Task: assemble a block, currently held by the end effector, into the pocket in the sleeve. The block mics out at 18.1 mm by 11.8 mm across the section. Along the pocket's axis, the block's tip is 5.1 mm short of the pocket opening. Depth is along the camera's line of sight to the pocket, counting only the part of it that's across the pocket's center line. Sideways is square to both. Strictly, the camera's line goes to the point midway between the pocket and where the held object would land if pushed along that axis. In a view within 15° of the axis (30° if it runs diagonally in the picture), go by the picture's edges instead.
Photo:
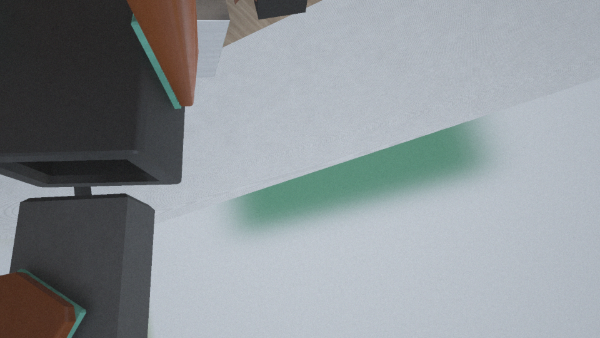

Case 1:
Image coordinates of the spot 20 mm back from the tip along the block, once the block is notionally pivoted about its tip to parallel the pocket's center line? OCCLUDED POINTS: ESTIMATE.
[81, 319]
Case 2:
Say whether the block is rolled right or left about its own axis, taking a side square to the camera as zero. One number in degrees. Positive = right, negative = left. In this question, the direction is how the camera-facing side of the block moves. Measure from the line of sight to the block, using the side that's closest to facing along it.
-29.0
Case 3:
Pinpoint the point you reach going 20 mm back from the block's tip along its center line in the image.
[80, 320]
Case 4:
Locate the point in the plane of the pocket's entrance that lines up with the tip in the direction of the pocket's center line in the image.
[95, 174]
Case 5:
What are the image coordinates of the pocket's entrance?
[82, 173]
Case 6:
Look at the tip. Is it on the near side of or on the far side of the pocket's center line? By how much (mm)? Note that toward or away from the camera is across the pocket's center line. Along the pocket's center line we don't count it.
Far side, 0.1 mm
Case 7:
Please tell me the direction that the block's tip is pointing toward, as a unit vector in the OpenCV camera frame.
[-0.04, -0.96, 0.28]
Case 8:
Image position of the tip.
[92, 201]
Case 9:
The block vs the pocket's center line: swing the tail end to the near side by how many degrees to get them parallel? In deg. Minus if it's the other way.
-2.1
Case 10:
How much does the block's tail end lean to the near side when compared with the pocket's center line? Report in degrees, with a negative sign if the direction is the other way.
2.1
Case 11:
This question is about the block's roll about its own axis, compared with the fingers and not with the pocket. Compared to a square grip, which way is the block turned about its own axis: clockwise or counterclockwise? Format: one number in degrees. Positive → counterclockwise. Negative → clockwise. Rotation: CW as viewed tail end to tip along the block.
-6.5
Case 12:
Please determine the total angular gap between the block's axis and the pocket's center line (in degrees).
2.1 degrees
